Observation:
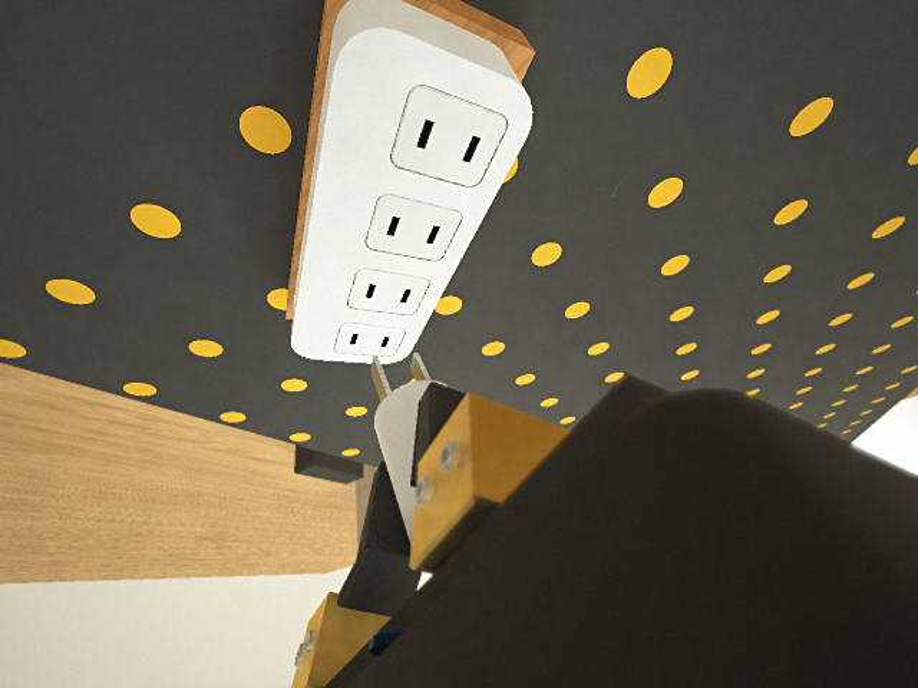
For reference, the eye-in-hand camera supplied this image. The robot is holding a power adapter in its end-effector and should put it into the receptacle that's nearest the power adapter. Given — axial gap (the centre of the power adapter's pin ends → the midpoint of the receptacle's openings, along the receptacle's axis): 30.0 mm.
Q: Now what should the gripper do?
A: Tilt the power adapter's back end 11° left and 13° to the far side, pivoting on its tip. Roll it 5° clockwise, as seen from its back end. Move the power adapter 0.6 mm right and 2.4 mm to the far side. Then slide it straight in.
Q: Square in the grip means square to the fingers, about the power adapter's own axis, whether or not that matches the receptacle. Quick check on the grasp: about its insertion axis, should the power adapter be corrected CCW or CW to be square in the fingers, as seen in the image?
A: CW
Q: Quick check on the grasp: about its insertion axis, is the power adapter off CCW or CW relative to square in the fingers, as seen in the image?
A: CCW
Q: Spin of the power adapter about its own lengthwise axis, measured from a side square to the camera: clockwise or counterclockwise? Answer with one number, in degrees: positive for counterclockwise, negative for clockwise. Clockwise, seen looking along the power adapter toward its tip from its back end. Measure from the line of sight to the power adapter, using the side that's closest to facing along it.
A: -24
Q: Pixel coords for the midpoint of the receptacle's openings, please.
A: (388, 293)
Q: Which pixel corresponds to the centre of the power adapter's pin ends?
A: (394, 361)
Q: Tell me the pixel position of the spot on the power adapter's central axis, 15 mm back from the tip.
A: (408, 396)
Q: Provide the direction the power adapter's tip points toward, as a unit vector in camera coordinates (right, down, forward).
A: [-0.38, -0.64, 0.67]
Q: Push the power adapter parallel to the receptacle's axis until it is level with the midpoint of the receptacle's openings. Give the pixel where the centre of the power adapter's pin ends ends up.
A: (386, 289)
